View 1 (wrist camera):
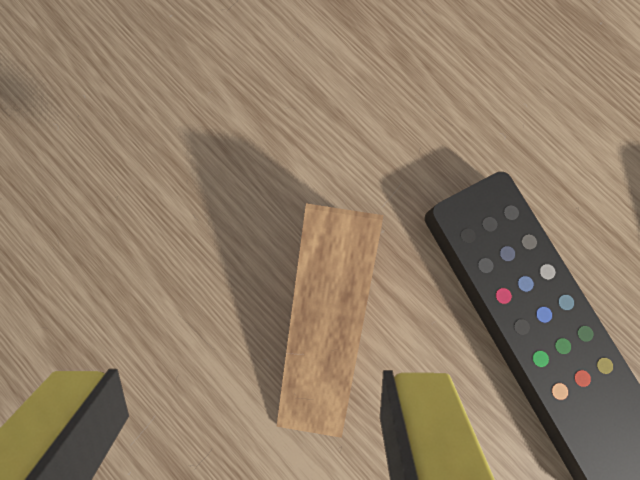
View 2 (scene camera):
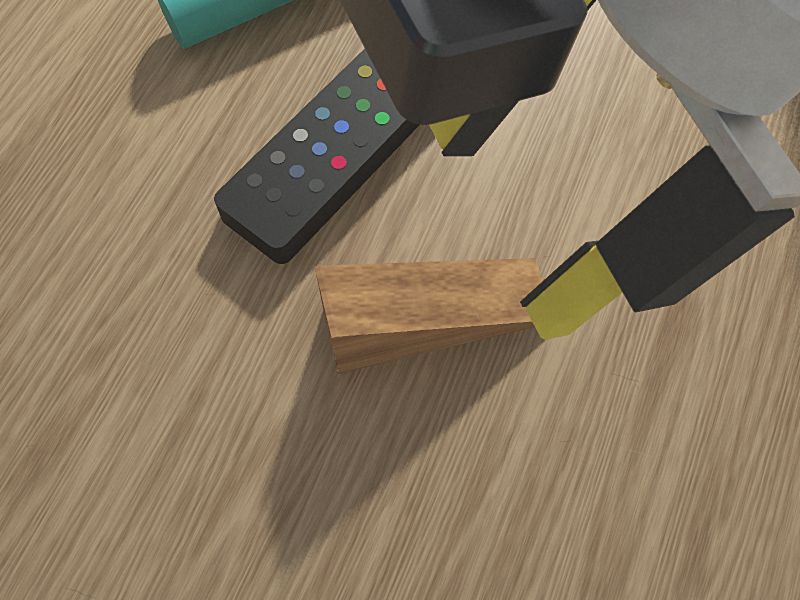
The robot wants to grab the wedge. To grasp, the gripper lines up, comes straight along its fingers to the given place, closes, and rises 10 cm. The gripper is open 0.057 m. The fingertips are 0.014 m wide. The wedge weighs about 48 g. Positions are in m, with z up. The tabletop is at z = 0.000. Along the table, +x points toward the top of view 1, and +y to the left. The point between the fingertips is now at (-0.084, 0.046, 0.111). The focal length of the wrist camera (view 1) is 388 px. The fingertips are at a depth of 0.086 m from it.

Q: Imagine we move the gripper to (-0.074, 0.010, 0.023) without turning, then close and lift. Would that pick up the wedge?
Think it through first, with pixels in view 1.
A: Open fingertips: (306, 321) and (434, 322)
Their height above the table: 0.023 m
Way in: a finger hits the wedge at (305, 337).
Answer: No

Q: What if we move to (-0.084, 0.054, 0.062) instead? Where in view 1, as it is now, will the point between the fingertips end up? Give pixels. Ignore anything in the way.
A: (255, 357)

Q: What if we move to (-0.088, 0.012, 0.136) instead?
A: (445, 462)

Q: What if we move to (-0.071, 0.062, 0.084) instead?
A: (216, 327)
